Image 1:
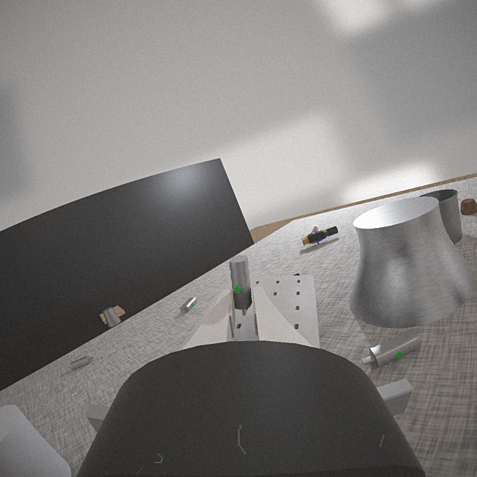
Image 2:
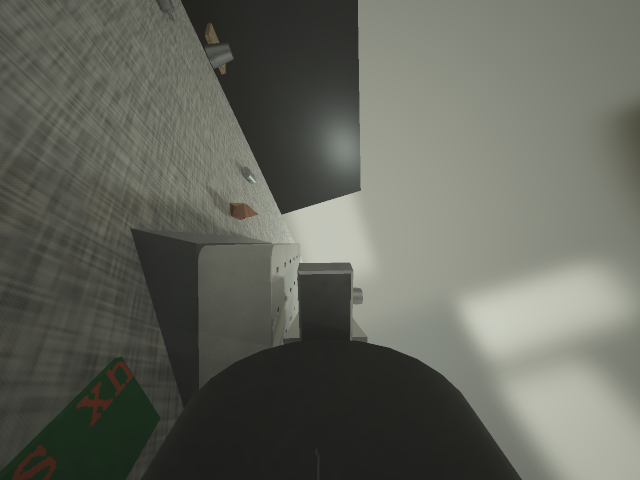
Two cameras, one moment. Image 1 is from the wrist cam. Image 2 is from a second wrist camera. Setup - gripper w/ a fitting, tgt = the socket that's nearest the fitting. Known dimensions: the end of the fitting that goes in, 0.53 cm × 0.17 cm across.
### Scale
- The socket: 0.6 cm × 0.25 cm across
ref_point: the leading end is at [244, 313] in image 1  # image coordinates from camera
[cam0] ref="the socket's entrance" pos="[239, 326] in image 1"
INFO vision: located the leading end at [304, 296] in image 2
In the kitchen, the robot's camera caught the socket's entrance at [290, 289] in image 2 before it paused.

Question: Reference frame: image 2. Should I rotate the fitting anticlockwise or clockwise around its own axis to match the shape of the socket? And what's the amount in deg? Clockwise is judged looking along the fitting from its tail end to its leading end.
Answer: Can't tell exactly from this view: somewhere between 28° clockwise and 13° anticlockwise. I'd look again from closer, or from another side.

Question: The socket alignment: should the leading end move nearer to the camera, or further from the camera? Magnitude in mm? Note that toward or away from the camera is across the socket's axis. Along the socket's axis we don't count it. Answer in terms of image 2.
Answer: Nearer, 1 mm

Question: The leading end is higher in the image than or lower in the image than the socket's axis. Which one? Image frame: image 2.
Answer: Lower

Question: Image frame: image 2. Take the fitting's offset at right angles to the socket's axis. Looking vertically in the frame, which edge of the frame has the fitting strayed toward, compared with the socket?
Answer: The bottom edge

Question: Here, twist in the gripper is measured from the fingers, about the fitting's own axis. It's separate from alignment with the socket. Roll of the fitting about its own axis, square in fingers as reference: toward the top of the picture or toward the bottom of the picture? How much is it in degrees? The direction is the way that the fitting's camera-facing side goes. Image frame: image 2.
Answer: Unclear from this view: probably between 51° up and 10° up. A closer look or another angle would help.
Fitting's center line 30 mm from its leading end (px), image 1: [239, 266]
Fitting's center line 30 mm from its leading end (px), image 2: [353, 295]
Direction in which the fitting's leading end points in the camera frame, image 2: [-1.00, 0.01, 0.00]
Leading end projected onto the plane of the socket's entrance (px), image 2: [290, 296]
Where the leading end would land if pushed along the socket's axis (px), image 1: [246, 326]
